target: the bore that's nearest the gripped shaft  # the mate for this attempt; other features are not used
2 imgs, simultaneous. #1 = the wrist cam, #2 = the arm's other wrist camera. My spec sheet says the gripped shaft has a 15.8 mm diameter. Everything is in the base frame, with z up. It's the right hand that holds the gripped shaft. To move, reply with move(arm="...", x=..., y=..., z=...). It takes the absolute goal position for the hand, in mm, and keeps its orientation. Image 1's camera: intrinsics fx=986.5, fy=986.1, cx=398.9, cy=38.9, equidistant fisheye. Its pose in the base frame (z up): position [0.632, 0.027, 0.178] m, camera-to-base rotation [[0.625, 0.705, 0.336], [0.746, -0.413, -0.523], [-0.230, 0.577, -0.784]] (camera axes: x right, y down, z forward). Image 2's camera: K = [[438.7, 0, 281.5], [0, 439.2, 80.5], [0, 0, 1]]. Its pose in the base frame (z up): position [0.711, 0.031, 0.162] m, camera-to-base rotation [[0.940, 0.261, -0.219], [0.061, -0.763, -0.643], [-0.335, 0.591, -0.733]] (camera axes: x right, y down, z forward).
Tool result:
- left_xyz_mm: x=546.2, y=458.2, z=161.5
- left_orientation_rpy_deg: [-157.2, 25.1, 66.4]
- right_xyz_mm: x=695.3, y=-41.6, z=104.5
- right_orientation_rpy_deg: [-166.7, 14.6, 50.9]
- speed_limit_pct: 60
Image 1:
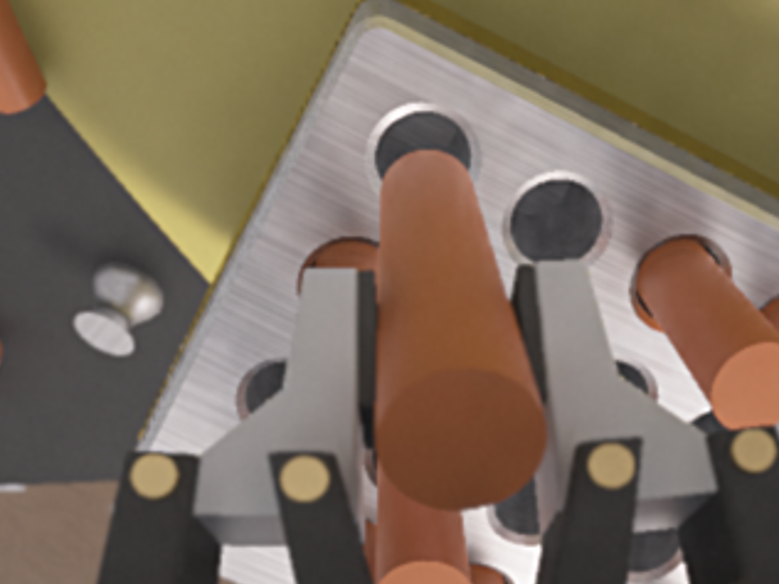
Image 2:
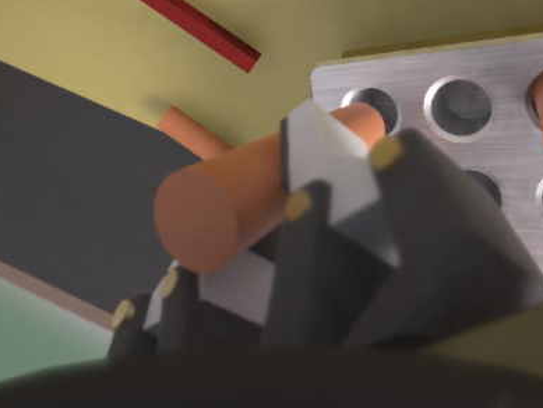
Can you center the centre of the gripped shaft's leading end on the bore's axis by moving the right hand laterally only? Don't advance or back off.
move(arm="right", x=693.8, y=-40.7, z=103.6)
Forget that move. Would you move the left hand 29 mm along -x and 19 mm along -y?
move(arm="left", x=517.2, y=439.2, z=161.5)
